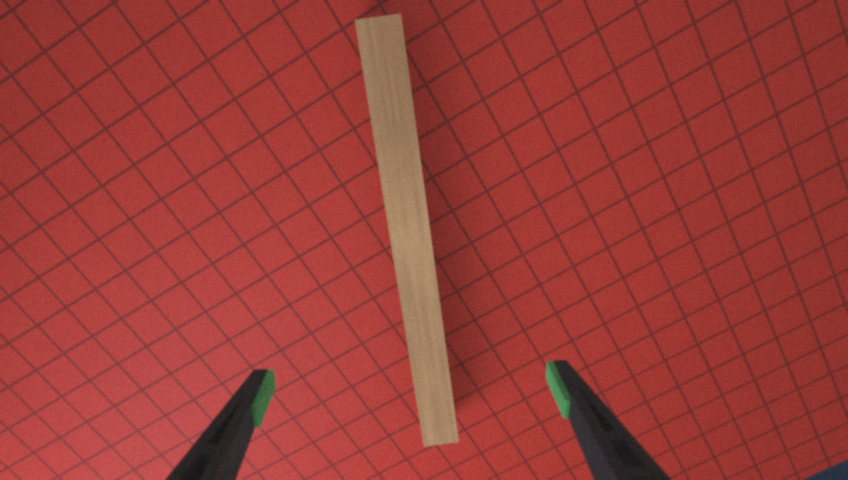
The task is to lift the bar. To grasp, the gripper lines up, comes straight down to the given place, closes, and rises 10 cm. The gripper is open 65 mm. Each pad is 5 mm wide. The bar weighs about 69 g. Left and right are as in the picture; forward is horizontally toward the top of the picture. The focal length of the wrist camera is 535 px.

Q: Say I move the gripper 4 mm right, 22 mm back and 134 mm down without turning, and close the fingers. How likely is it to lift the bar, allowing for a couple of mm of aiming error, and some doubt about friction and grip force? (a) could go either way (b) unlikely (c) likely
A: b

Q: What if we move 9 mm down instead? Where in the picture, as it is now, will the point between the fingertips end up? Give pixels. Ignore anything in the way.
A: [411, 353]

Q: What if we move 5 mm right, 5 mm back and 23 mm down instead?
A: [427, 342]
